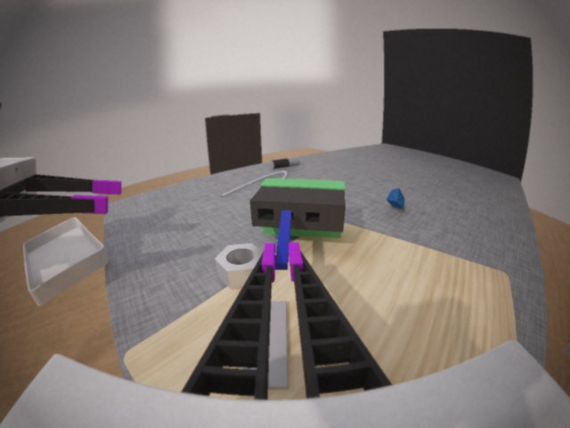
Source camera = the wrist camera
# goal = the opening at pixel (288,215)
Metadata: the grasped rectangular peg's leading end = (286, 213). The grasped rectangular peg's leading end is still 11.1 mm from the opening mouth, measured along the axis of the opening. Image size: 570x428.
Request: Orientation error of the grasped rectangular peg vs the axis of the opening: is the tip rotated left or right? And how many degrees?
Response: 8 deg left
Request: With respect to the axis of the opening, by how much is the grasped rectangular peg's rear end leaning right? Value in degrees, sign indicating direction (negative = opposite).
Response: +8
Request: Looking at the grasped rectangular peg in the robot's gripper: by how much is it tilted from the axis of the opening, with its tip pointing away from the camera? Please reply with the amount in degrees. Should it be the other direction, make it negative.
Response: -1
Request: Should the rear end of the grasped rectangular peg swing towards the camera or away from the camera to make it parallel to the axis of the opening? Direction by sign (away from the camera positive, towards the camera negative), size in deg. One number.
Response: -1
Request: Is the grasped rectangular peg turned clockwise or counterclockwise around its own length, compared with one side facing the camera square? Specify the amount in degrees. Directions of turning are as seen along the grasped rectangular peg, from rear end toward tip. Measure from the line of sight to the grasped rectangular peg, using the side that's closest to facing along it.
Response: Hard to tell from this view: probably between 16 deg clockwise and 14 deg counterclockwise. A closer look or another angle would help.
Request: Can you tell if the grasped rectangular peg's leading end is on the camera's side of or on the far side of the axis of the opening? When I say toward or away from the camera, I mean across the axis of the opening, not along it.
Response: Camera's side
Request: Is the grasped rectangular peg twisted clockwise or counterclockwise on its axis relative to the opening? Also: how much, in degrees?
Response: Unclear from this view: probably between 4 deg clockwise and 26 deg counterclockwise. I'd look again from closer, or from another side.
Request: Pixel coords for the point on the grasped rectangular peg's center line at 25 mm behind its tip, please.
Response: (285, 229)
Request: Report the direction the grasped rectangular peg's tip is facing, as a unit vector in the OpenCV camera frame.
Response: [0.05, -0.49, 0.87]
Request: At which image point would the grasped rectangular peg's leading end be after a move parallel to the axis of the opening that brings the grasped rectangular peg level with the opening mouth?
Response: (288, 208)
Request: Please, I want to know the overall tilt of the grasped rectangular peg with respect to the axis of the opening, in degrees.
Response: 8
